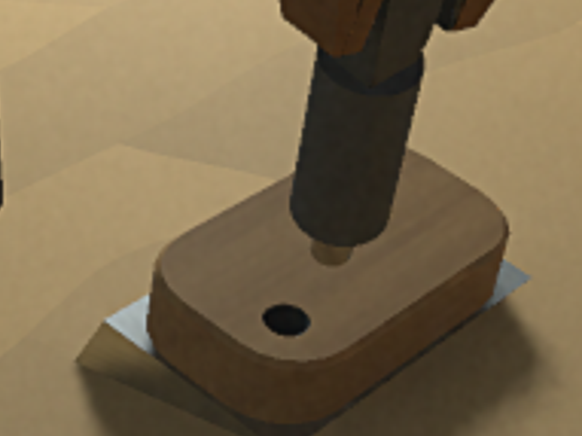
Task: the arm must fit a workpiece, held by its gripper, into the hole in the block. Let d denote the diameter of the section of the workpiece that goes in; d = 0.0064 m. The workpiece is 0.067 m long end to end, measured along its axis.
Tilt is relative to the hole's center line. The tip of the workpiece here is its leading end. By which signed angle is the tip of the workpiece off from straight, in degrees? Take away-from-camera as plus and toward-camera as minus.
+11°
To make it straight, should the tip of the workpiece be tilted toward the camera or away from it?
The tip should be tilted 11° toward the camera.
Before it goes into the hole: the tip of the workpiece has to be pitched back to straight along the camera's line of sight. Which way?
Toward the lens
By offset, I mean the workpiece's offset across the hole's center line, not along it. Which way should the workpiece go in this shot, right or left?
It should go left.
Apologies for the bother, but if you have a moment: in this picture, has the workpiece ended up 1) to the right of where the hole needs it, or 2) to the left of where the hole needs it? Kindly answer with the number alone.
1
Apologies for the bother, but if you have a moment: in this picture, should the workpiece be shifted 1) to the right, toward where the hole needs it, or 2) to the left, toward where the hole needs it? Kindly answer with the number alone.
2
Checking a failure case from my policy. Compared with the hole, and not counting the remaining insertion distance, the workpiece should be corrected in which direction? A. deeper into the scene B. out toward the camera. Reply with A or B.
B
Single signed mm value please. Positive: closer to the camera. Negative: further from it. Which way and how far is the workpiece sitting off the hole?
-10
